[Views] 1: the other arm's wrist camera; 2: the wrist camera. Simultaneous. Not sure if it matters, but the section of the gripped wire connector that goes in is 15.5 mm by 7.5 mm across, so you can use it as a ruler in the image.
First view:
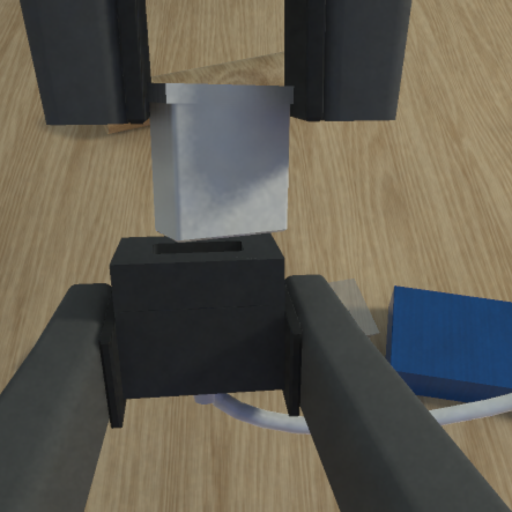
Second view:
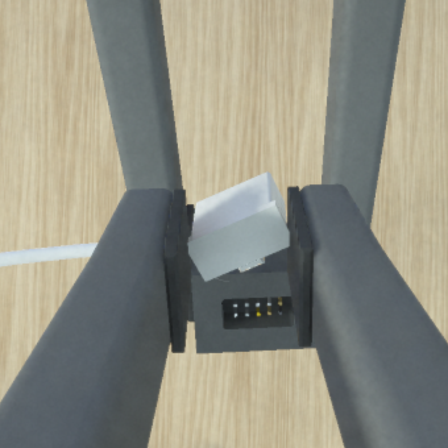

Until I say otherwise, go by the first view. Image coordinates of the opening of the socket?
(197, 247)
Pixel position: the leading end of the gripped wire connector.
(221, 231)
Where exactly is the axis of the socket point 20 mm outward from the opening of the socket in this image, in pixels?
(191, 127)
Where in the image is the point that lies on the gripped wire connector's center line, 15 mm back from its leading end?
(220, 105)
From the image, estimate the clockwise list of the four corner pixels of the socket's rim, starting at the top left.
(153, 243), (240, 240), (244, 250), (150, 254)
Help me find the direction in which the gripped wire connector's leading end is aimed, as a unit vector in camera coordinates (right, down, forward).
[-0.02, 0.93, 0.38]
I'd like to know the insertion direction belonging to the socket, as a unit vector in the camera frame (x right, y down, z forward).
[0.01, 0.93, 0.38]
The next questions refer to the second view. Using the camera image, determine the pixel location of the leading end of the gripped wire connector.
(240, 203)
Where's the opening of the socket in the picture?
(258, 313)
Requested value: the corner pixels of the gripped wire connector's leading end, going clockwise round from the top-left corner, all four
(194, 202), (269, 170), (285, 203), (212, 235)
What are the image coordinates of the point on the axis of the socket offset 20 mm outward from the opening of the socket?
(262, 367)
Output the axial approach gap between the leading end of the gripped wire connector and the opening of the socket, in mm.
9.1 mm
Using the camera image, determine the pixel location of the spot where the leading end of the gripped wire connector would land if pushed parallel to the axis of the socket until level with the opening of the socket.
(239, 185)
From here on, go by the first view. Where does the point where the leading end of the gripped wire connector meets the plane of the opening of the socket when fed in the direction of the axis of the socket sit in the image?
(224, 299)
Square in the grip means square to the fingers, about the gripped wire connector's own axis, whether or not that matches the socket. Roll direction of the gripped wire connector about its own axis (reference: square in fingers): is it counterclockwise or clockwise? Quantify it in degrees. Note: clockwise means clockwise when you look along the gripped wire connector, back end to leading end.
counterclockwise, 24°
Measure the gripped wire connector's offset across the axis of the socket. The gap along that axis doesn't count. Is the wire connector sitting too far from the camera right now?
No
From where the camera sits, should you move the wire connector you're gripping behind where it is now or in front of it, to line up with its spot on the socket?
Behind
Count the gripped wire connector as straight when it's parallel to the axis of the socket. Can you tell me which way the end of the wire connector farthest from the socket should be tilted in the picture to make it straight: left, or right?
Left
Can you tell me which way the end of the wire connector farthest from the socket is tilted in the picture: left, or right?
Right
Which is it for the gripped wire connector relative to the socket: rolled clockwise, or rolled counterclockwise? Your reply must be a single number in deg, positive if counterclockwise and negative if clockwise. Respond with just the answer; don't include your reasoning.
+24
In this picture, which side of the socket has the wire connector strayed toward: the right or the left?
It has strayed toward the right.
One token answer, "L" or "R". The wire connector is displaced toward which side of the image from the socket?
R
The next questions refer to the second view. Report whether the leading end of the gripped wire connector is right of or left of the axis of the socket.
left
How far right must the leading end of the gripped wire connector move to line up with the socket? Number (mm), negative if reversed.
+2.2
